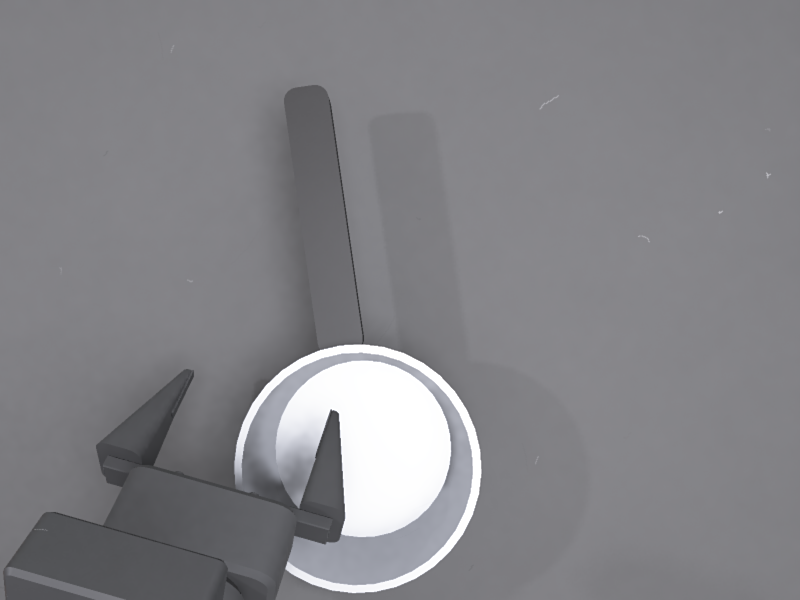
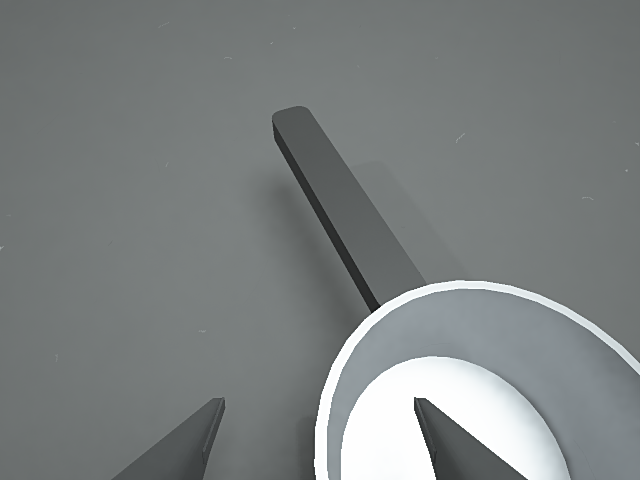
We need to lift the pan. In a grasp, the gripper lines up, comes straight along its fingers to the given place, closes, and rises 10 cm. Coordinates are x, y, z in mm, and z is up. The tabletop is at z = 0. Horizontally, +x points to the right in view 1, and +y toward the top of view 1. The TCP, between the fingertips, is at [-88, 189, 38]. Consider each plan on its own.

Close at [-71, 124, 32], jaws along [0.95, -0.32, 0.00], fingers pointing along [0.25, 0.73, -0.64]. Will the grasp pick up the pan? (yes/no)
no

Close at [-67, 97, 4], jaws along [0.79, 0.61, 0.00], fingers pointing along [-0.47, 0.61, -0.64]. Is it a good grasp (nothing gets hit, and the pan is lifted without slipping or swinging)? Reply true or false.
false
